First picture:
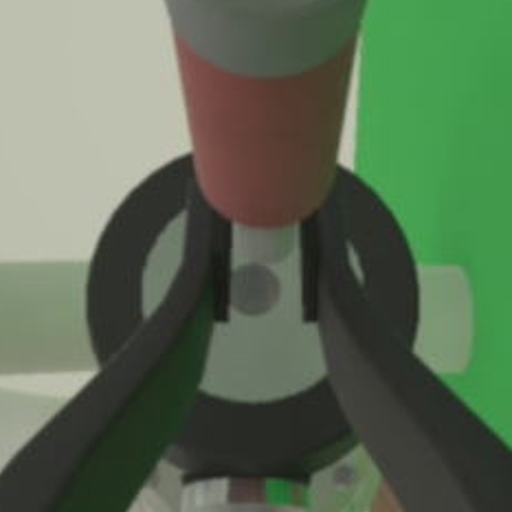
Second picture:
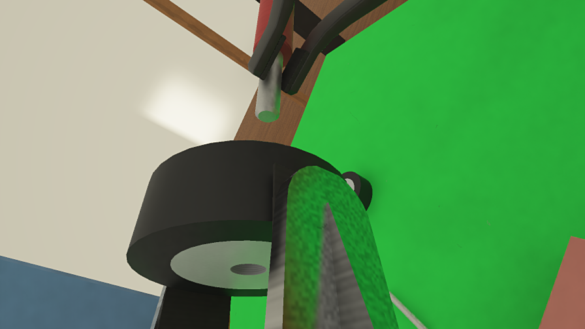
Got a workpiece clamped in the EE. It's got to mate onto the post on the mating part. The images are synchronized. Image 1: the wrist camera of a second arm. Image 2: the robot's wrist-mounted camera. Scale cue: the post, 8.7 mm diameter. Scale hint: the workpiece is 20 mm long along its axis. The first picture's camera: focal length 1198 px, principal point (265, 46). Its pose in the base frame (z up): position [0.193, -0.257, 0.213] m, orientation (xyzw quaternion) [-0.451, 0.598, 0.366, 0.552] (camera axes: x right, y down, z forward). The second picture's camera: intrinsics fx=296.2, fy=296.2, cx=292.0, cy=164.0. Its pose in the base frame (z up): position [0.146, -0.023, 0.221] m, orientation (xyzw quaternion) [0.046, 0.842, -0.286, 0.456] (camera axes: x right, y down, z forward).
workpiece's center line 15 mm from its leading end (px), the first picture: (252, 316)
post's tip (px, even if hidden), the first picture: (265, 236)
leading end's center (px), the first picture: (253, 289)
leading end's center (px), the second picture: (252, 201)
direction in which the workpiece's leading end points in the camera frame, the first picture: [0.01, -0.50, -0.86]
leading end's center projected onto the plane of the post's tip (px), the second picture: (261, 114)
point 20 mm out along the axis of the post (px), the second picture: (262, 164)
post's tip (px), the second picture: (267, 116)

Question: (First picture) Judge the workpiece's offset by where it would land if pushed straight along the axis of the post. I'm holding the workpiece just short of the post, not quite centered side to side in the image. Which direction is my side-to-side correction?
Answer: Rightward.

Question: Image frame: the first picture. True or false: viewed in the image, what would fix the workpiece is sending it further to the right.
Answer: True

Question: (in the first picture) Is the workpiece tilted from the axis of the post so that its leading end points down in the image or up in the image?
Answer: up

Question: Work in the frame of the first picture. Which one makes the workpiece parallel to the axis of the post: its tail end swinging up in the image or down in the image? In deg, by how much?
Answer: up, 6 degrees
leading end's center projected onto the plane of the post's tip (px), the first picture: (250, 236)

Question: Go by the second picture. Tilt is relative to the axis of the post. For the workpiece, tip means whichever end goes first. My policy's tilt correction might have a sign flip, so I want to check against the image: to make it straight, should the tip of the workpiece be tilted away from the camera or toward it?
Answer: The tip should be tilted toward the camera.
